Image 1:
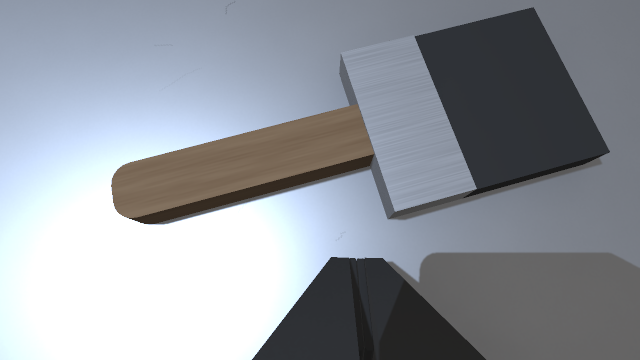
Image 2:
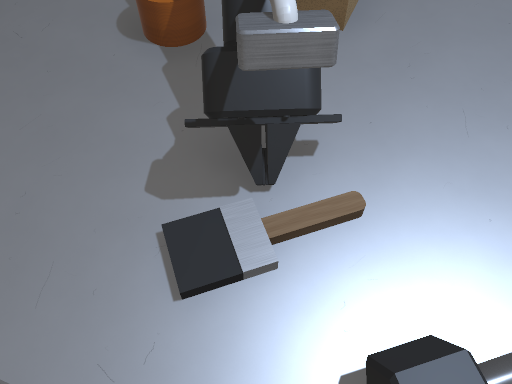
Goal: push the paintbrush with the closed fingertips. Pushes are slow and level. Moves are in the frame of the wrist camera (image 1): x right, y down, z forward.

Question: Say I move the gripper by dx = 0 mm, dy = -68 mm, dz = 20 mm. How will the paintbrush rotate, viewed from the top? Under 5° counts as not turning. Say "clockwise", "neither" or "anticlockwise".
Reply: clockwise

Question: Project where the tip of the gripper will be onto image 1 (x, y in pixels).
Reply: (348, 65)

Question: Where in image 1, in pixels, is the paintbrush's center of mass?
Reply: (393, 127)
